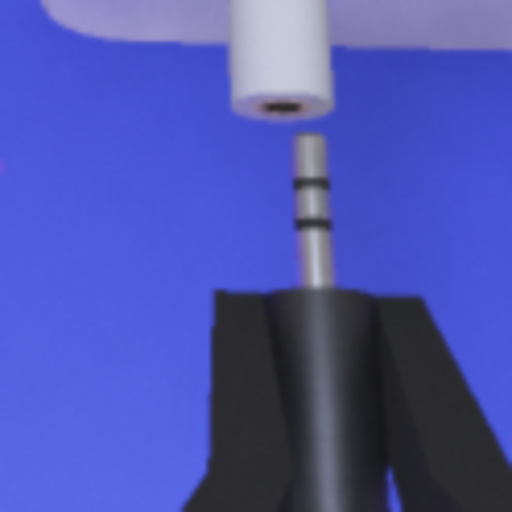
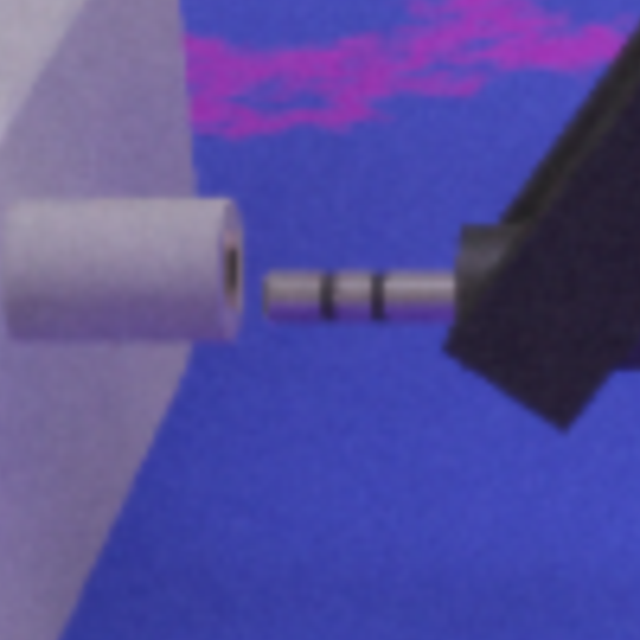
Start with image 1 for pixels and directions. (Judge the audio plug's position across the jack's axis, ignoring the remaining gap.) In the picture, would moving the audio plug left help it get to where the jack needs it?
Yes

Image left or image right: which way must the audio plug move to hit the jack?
Image left

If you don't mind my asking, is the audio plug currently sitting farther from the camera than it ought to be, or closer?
farther

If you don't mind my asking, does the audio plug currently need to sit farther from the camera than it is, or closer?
closer
